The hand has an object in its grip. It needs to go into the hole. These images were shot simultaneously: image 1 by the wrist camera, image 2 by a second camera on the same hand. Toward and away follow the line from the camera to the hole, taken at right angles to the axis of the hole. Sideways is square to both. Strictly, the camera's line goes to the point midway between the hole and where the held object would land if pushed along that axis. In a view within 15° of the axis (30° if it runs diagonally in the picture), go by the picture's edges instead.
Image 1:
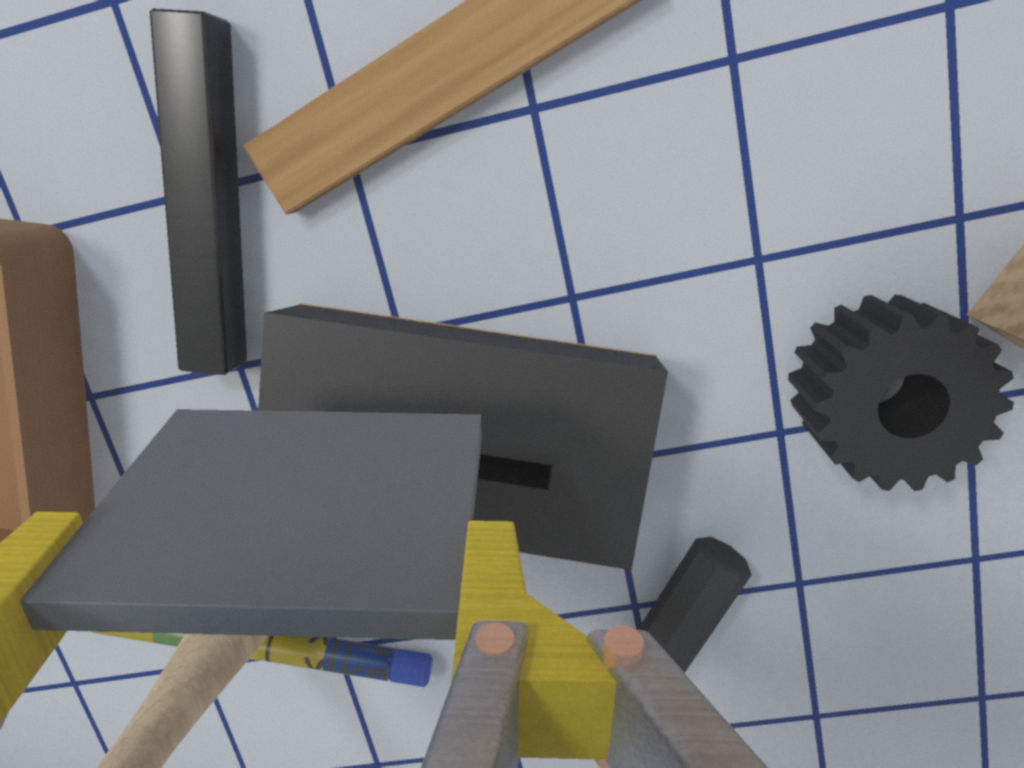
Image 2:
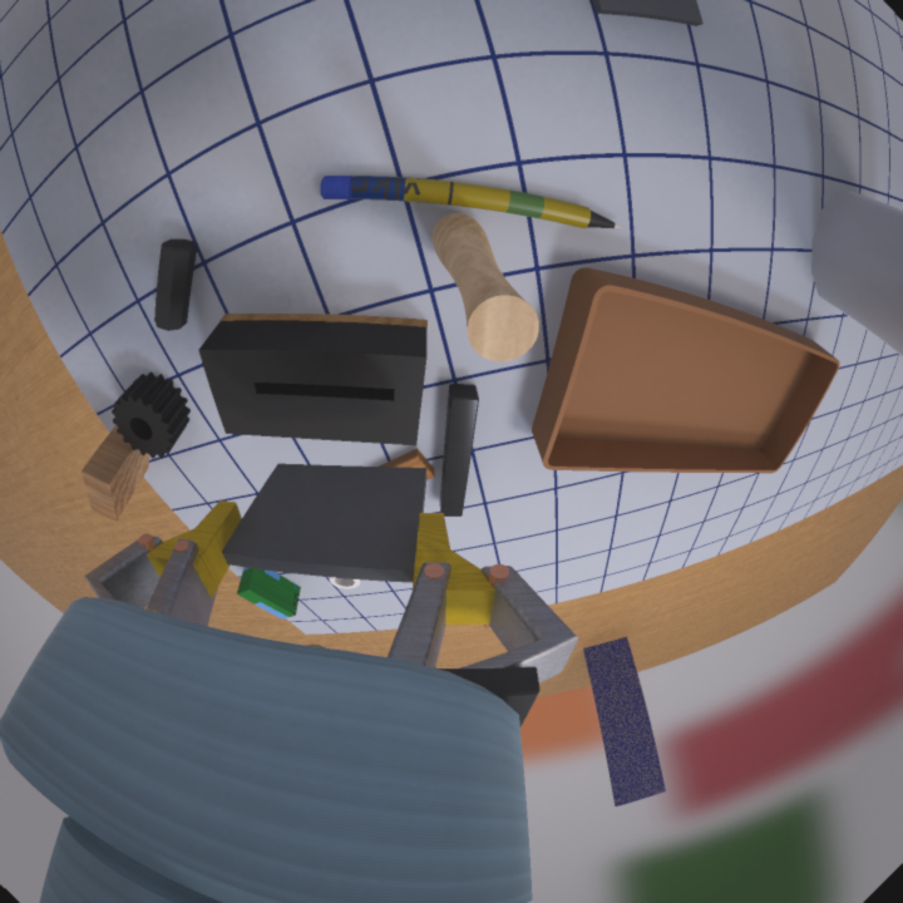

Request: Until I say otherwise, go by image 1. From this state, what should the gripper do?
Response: Tilt the object's tail end 2.8° to the left and 17.7° toward the top of the picture, pivoting on its leading end. Twist it 6.4° clockwise, as seen from its tail end. Move the object 12.8 mm to the right and 15.7 mm toward the bottom of the picture. Then push it straight in.
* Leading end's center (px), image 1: [330, 423]
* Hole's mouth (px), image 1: [425, 458]
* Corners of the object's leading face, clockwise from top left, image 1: [177, 408], [481, 414], [481, 438], [183, 432]
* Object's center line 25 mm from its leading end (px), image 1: [294, 504]
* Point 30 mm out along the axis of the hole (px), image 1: [397, 503]
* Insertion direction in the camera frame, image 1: [0.08, -0.19, 0.98]
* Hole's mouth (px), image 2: [322, 391]
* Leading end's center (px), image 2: [349, 471]
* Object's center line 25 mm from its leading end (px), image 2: [333, 513]
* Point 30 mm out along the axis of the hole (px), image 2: [306, 445]
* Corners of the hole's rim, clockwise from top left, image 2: [254, 382], [394, 389], [393, 401], [256, 394]
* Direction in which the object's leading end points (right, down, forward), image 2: [0.02, -0.48, 0.88]
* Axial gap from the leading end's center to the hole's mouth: 29.5 mm
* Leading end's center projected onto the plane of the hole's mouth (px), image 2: [358, 418]
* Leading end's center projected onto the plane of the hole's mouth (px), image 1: [370, 392]

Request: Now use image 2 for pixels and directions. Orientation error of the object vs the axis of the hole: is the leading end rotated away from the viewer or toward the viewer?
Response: Away

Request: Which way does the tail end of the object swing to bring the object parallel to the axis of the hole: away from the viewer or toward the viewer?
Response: Away
